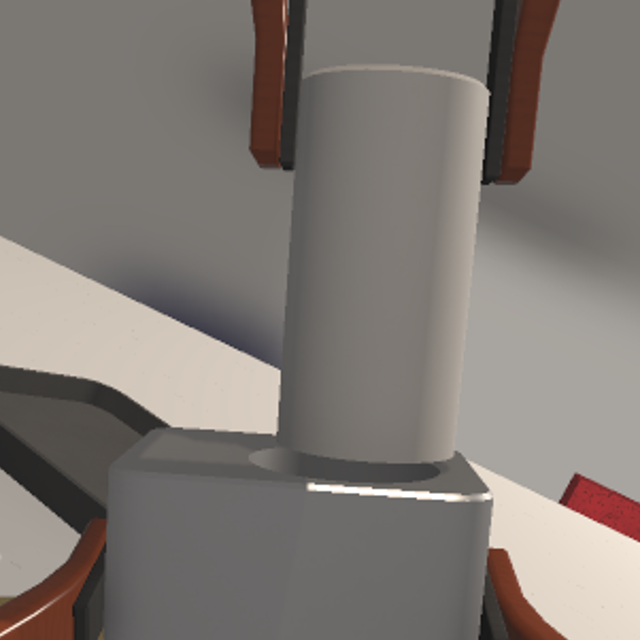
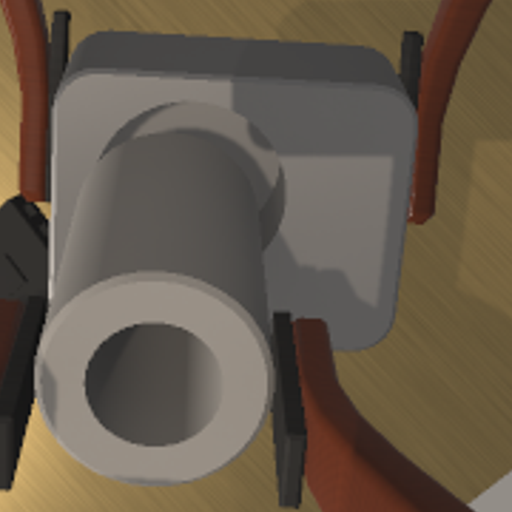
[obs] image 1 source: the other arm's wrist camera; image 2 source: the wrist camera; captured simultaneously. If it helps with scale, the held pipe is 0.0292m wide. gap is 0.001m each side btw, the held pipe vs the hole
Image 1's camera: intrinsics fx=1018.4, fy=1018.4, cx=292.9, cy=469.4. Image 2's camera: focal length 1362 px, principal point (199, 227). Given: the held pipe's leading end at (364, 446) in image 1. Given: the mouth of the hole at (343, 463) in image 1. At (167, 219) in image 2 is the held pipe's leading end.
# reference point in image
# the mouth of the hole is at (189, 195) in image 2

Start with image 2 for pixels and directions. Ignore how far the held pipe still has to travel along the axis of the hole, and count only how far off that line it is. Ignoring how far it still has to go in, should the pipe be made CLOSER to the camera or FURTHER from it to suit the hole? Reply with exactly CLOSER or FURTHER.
CLOSER
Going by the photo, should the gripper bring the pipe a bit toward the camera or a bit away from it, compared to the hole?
A bit toward the camera, 4 mm.
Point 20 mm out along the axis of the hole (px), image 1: (353, 339)
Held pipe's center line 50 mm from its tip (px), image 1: (390, 131)
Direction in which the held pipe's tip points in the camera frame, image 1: [-0.07, 0.98, 0.18]
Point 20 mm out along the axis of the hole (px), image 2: (187, 240)
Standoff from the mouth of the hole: 2 mm
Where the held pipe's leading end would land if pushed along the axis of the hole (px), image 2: (167, 214)
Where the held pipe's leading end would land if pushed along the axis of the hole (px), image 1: (363, 461)
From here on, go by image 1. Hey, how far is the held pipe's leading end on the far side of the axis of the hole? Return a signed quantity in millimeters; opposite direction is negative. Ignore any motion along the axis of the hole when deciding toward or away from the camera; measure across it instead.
4
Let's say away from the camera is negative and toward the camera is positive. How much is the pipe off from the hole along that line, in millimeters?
-4 mm
